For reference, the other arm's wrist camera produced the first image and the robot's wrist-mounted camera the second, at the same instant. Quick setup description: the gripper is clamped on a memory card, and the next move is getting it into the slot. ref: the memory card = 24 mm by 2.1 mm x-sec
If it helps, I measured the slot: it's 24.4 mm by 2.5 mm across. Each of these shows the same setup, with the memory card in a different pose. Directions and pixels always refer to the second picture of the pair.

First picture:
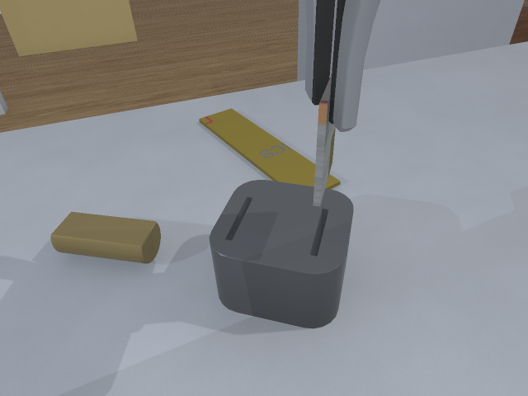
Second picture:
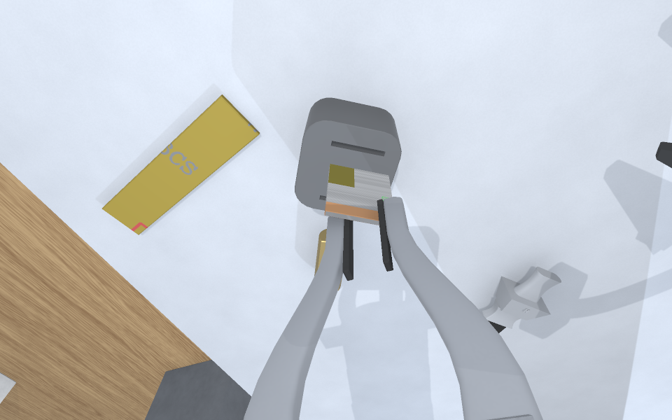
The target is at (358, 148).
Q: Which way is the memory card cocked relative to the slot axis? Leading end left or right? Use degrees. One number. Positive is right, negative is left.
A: 0.0

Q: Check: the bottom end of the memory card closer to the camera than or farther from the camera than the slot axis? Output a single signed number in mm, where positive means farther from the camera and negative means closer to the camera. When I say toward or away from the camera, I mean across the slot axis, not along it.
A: 0

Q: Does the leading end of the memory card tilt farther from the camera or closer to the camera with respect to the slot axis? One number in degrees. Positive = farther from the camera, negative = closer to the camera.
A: 0.0

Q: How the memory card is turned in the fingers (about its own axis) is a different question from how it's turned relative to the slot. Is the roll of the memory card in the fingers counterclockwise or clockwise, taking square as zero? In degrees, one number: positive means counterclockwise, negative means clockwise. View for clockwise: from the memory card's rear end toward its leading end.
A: -31.9
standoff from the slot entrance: 20 mm

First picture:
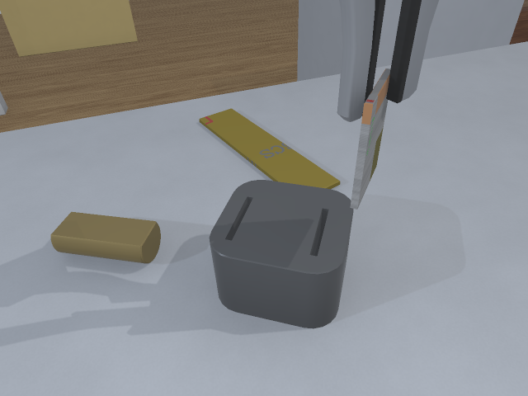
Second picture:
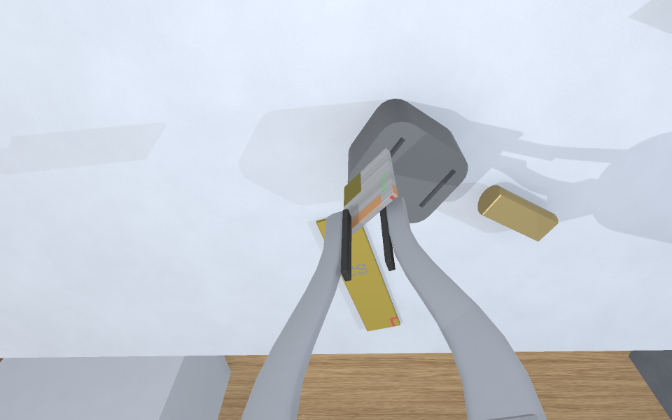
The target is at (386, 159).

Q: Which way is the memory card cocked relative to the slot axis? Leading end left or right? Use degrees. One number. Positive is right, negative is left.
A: 0.0

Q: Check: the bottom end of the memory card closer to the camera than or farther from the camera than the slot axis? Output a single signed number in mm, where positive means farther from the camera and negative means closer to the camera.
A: -8

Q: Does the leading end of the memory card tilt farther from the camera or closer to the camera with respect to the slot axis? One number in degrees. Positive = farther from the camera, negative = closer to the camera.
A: 0.0

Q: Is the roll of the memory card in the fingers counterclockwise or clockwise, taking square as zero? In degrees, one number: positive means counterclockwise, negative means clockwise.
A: 28.8
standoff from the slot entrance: 22 mm

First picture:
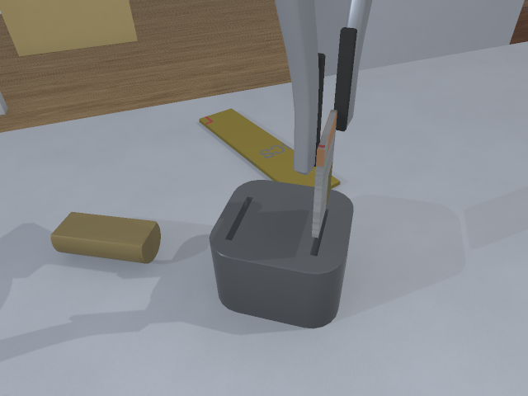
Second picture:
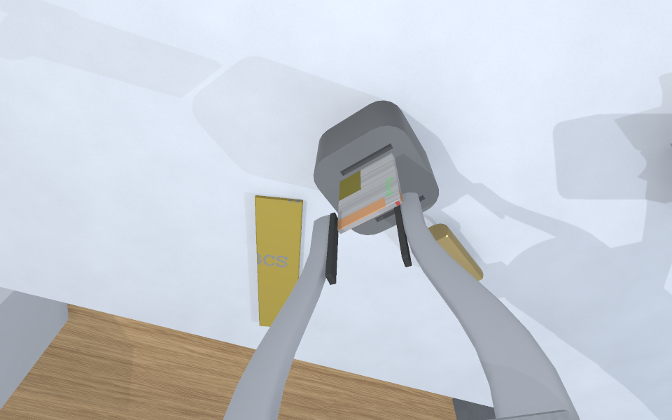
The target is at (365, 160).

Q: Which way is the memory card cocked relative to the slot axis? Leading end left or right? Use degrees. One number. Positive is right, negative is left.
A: 0.1

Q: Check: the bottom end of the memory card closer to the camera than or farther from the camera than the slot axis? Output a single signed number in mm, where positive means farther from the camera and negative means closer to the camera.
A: 0

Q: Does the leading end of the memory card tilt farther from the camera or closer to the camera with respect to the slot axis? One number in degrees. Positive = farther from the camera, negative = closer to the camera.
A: 0.0

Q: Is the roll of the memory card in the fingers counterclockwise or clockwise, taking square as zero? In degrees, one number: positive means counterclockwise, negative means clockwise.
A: 13.3
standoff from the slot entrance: 8 mm

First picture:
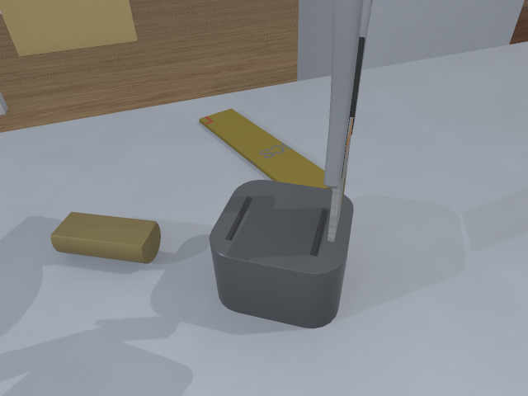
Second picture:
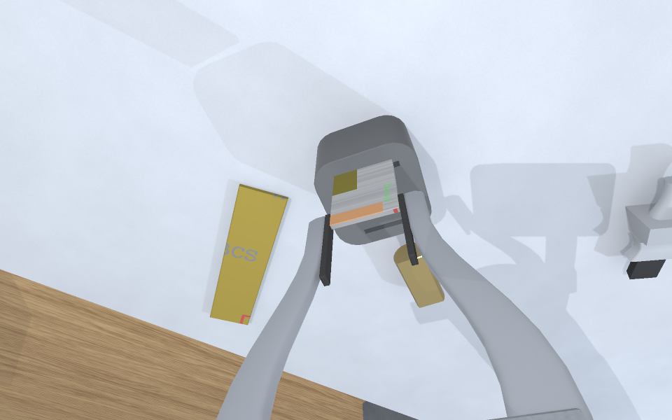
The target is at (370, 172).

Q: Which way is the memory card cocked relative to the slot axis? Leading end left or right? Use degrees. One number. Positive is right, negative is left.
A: 2.5

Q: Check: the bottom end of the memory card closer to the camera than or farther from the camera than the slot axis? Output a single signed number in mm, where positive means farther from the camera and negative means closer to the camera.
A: -4

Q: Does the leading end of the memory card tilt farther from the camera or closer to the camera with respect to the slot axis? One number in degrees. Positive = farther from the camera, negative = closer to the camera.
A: -0.3

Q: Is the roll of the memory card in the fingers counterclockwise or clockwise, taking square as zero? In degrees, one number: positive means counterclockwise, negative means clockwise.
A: 0.0
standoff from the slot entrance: 5 mm

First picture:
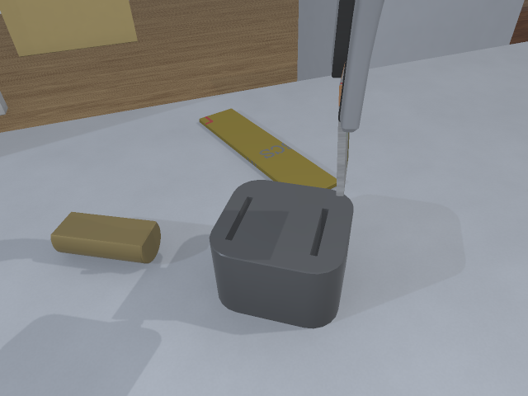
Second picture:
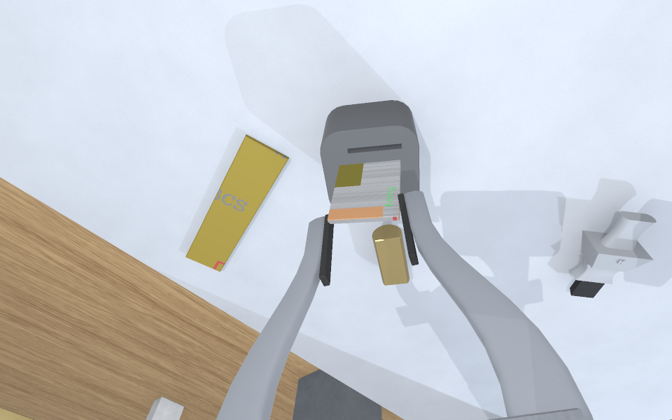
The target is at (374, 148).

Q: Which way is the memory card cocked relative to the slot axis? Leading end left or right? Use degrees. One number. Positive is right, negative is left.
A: 4.3

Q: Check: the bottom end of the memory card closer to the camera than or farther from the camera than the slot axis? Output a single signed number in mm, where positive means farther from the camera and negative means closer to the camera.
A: -5

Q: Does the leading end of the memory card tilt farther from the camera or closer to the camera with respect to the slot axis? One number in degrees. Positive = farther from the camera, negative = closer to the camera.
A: -4.2

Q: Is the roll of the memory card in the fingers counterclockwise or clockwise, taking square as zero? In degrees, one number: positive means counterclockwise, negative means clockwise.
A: -8.9
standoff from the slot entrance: 23 mm
